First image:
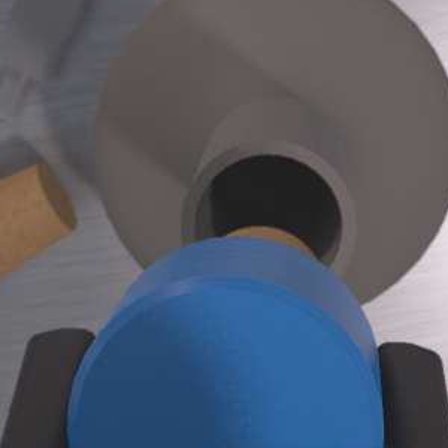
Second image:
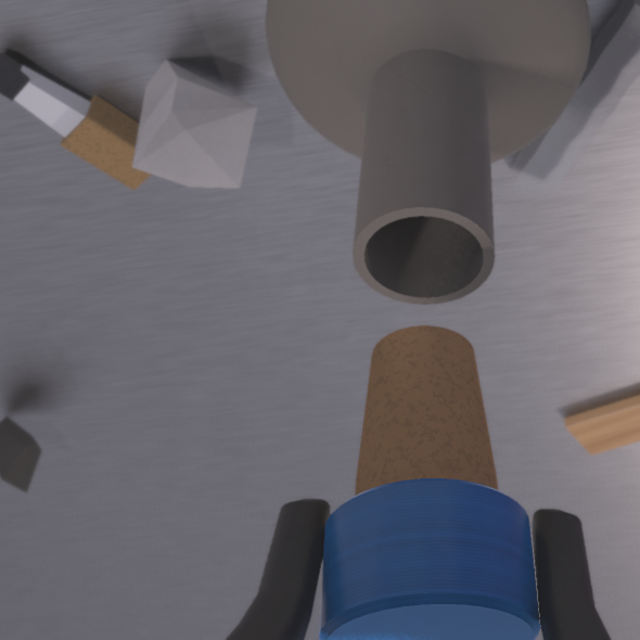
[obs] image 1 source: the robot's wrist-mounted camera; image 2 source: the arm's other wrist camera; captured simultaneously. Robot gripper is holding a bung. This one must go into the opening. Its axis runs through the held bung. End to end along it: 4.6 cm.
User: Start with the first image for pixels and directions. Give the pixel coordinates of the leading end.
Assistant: [260, 291]

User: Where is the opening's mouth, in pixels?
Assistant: [268, 227]

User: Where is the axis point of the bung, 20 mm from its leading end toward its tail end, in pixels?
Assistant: [247, 341]

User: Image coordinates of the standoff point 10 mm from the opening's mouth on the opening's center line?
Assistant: [266, 244]

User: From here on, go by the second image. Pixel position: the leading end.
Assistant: [423, 357]

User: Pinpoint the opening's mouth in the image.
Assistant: [424, 258]

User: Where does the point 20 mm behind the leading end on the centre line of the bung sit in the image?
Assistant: [426, 465]

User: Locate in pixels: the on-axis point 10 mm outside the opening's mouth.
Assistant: [422, 300]

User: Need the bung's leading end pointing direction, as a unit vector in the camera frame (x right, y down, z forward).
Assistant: [-0.06, -0.78, 0.63]

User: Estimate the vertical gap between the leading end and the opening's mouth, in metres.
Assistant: 0.024

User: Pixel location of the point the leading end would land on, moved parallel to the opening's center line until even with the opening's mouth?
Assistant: [426, 249]

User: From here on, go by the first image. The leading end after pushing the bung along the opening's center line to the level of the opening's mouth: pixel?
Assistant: [265, 243]

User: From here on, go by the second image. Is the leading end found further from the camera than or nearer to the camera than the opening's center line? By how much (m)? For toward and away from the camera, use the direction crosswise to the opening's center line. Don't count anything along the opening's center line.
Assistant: 0.002 m nearer

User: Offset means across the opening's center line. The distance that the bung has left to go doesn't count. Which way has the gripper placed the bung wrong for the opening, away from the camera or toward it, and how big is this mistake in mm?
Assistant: Toward the camera, 2 mm.

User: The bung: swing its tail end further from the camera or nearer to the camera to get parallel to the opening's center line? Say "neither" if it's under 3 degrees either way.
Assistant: neither

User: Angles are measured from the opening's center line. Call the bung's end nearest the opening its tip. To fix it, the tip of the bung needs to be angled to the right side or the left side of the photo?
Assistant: It needs to be angled to the right side.
